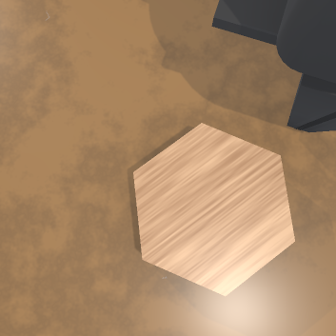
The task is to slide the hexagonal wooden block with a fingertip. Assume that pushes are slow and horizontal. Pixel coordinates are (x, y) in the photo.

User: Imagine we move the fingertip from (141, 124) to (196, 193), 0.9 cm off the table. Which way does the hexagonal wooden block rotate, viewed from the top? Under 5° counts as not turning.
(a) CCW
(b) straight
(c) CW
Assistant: b
